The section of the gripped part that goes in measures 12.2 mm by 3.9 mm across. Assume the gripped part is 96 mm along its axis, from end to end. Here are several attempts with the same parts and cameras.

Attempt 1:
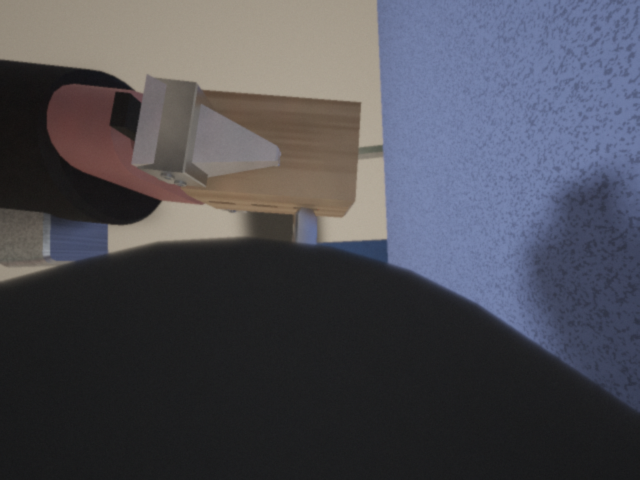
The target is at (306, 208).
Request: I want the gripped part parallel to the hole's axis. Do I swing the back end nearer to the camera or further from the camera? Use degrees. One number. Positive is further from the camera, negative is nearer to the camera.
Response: +4

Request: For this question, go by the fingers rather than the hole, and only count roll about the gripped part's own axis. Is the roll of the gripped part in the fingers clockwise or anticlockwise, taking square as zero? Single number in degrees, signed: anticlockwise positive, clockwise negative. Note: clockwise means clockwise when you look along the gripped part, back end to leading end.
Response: -30

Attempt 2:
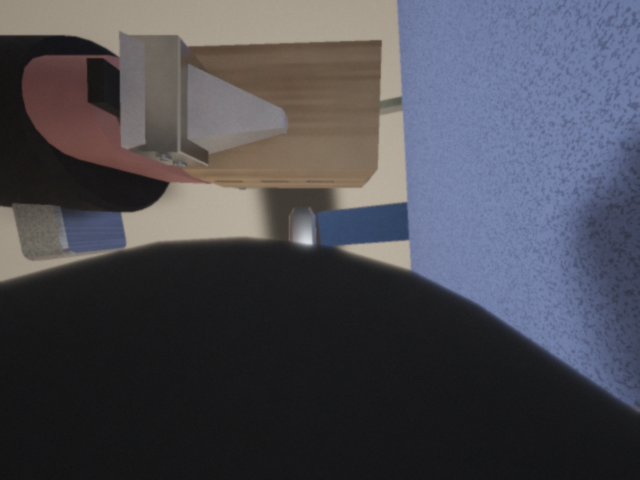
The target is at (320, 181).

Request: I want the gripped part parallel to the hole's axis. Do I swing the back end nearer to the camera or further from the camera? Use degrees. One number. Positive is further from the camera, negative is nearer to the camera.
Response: +3

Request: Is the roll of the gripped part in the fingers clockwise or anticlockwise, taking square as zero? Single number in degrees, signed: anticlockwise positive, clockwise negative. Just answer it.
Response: 0

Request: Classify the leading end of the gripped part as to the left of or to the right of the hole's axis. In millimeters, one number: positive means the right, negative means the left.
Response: -8.4

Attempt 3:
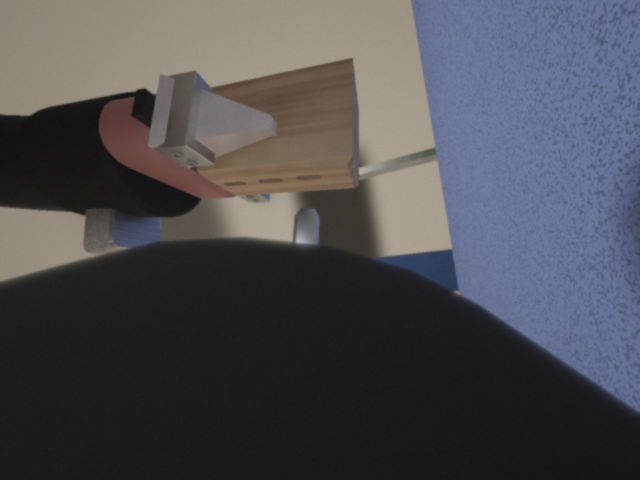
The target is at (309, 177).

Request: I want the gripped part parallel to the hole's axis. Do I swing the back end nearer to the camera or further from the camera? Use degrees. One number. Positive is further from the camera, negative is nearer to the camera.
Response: +1

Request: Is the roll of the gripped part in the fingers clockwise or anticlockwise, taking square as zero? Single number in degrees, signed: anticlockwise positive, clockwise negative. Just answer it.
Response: 0

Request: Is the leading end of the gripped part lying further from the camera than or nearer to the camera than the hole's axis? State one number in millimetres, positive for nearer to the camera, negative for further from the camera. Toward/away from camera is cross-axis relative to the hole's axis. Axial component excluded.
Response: +1.7

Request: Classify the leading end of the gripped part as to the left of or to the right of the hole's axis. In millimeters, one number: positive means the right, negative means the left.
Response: -0.5

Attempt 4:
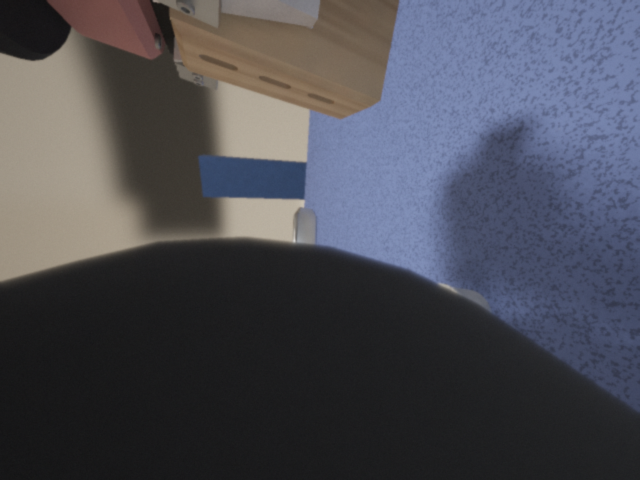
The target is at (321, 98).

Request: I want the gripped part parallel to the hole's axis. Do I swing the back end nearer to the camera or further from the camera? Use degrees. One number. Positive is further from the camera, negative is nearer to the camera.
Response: +21

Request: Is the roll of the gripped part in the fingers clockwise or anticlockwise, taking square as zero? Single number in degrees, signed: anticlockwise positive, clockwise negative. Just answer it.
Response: -27

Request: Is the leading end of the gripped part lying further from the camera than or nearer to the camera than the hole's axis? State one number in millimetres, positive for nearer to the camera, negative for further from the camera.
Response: +4.1

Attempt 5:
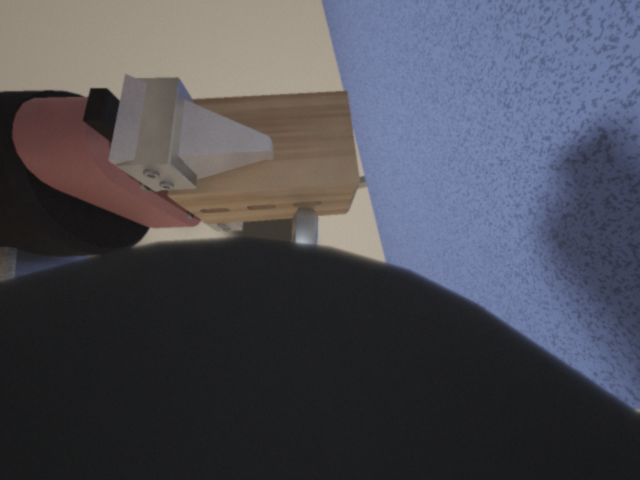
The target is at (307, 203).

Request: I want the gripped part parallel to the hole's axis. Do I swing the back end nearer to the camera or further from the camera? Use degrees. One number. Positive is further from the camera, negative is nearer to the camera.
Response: -5

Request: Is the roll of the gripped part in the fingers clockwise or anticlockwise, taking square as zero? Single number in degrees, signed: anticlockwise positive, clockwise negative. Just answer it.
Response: -6

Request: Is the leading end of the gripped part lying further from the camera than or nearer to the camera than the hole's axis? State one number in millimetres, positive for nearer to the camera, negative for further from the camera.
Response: -3.6

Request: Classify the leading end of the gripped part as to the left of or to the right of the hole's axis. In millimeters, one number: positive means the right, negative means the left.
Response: -0.8

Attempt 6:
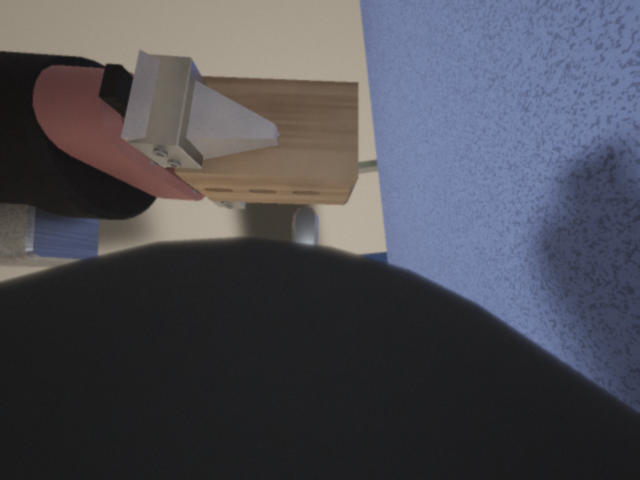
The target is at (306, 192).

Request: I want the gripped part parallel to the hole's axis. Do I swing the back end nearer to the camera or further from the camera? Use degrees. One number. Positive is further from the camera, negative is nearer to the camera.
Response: 0

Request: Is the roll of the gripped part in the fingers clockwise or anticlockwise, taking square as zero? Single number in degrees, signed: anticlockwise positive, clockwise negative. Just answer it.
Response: 0

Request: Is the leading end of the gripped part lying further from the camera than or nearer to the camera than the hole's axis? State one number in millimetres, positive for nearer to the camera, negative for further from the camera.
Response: 0.0

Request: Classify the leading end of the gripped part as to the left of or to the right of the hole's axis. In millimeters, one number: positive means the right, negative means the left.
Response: 0.0

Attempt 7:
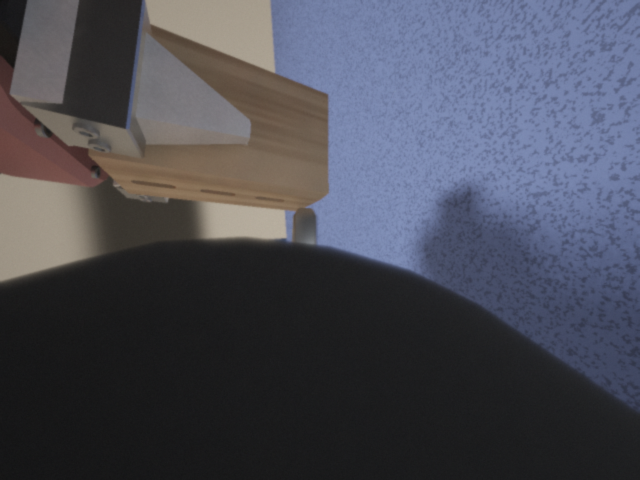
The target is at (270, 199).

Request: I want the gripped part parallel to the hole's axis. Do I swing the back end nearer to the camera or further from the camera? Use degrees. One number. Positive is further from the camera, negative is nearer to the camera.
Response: +3

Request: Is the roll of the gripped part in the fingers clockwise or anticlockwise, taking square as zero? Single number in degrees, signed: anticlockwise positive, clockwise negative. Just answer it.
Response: -6

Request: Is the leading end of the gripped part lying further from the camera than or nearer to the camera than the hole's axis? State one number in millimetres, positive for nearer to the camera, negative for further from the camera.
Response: -5.5

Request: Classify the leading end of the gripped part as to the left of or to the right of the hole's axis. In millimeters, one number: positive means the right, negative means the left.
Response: +16.4

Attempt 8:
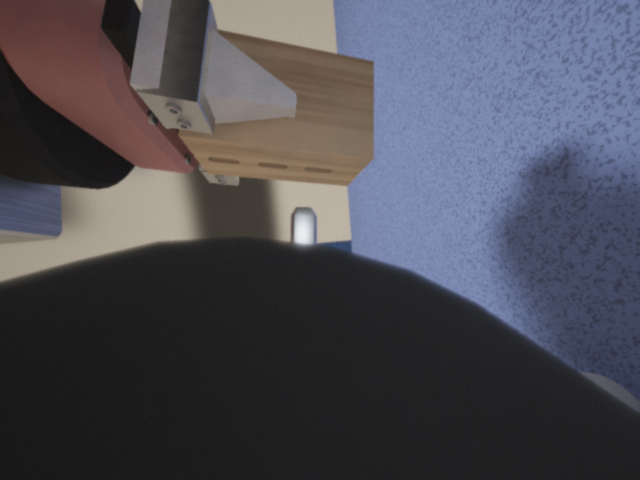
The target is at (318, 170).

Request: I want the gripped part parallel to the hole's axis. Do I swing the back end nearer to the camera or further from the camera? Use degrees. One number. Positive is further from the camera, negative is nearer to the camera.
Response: -6

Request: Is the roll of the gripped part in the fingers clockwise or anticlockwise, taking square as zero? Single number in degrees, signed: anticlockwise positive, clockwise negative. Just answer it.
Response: -11

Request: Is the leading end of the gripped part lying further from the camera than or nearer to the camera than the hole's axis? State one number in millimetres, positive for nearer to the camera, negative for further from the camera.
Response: +2.6

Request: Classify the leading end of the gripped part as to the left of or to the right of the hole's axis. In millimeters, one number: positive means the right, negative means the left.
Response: -6.1
